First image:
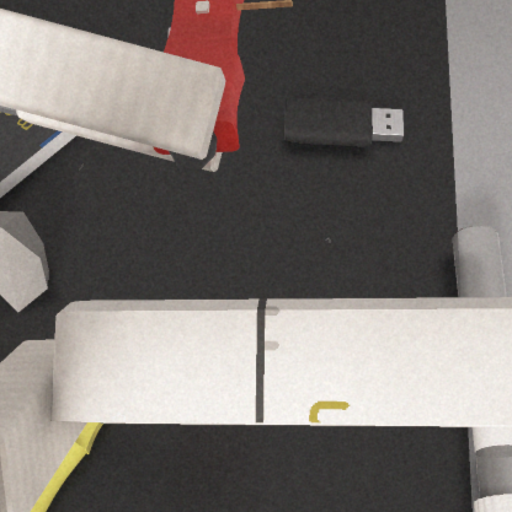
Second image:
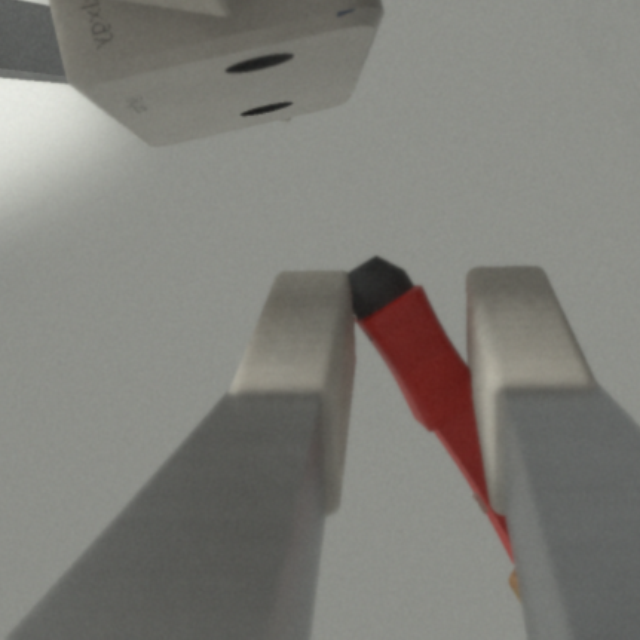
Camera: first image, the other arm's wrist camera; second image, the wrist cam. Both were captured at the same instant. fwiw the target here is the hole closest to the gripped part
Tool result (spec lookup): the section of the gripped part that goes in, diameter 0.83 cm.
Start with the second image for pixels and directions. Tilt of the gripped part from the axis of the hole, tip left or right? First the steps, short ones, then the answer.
Tip at (362, 263)
20 mm back along its center line: (446, 400)
If it were straight, that would be at (399, 420)
The difference has a component of 50.2 px right
At about 8.02 px/mm, that's 50.2 / 8.02 = 6.3 mm
Its tail end leans asin(6.3 / 20) = 18° that way, so its tip points left
=> left
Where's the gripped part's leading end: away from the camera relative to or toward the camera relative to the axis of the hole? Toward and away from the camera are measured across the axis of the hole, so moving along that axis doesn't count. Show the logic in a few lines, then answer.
The second image: tip at (362, 263), hole at (259, 63)
The first image: tip at (189, 165), hole at (167, 319)
Let g be the gap along the axis, d the offset away from the second image's camera, and s the offset to the right in the second image
s ≈ 6.7 mm
In the second image it looks 26.9 mm out along the axis: 0.98 g + 0.19 d = 26.9
In the first image it looks 2.9 mm across the axis (right is positive): 0.98 d + 0.21 s = 2.9
Solving: g = 27.2 mm, d = 1.5 mm
=> away
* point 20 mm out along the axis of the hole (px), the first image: (171, 196)
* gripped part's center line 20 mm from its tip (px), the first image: (200, 73)
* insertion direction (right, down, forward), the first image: [-0.01, 0.99, -0.15]
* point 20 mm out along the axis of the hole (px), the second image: (296, 220)
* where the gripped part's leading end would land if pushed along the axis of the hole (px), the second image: (312, 53)
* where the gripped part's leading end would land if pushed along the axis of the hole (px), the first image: (185, 325)
